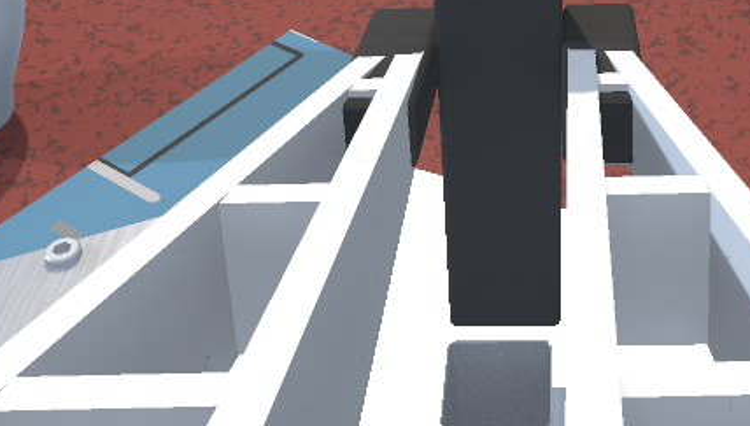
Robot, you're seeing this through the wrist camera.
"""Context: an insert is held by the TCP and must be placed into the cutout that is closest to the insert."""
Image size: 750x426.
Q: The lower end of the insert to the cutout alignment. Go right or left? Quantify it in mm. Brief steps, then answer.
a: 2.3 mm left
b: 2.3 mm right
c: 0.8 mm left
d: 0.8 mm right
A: Tip at [507, 287], cutout at [497, 382]
Gap along the axis ≈ 16.7 mm
Pushed straight in, it lands at [511, 364]
Its miss has a component of 15.1 px right
Scale that way ≈ 6.56 px/mm
Offset = 15.1 / 6.56 = 2.3 mm
Answer: a

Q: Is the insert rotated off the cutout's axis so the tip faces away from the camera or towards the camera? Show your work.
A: Tip at [507, 287]
30 mm back along its center line: [503, 117]
If it were straight, that would be at [497, 128]
The difference has a component of 11.9 px away from the camera
At about 4.74 px/mm, that's 11.9 / 4.74 = 2.5 mm
Its top leans asin(2.5 / 30) = 5° that way, so its tip points towards the camera
Answer: towards

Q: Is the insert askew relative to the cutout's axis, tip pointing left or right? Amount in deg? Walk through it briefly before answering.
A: Tip at [507, 287]
30 mm back along its center line: [503, 117]
If it were straight, that would be at [497, 128]
The difference has a component of 7.2 px right
At about 7.5 px/mm, that's 7.2 / 7.5 = 1.0 mm
Its top leans asin(1.0 / 30) = 2° that way, so its tip points left
Answer: left, 2 deg

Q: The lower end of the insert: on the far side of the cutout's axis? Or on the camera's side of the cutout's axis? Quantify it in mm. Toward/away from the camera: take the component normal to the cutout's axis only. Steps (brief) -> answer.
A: Tip at [507, 287], cutout at [497, 382]
Gap along the axis ≈ 16.7 mm
Pushed straight in, it lands at [511, 364]
Its miss has a component of 17.0 px away from the camera
Scale that way ≈ 5.28 px/mm
Offset = 17.0 / 5.28 = 3.2 mm
Answer: far side, 3.2 mm

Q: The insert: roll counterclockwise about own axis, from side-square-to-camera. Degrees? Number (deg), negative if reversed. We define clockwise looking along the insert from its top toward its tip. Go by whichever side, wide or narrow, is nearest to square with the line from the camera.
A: -3
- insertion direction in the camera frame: [0.01, 0.84, 0.55]
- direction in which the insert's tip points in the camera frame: [-0.01, 0.88, 0.47]
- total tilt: 5 deg
